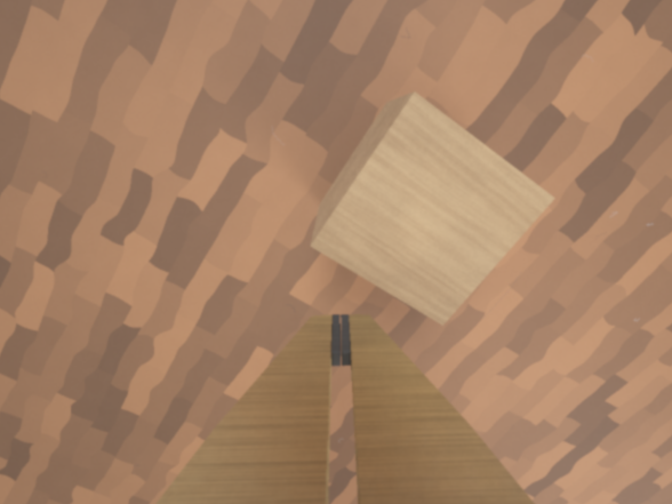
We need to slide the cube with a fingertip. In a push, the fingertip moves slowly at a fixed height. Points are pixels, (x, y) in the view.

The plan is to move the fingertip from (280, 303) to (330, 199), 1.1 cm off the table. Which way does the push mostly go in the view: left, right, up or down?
up

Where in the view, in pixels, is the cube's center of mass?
(411, 201)

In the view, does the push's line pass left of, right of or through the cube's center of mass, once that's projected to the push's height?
Left of it

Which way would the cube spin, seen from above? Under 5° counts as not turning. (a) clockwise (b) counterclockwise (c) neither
a
